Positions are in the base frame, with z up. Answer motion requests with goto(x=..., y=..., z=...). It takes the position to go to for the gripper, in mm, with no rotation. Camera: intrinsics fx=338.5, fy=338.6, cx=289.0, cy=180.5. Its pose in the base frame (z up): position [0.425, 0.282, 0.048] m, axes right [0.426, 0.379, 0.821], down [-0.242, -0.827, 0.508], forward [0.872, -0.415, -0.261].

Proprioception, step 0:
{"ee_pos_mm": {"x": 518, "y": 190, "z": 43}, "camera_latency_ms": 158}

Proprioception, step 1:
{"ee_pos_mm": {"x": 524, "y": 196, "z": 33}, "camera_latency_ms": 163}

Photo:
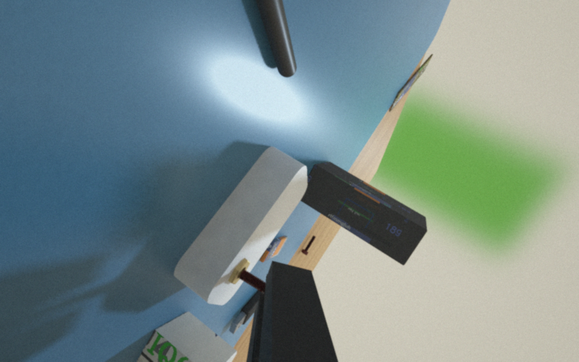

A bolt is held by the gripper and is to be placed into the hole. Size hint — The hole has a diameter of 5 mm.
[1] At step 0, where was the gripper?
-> {"x": 518, "y": 190, "z": 43}
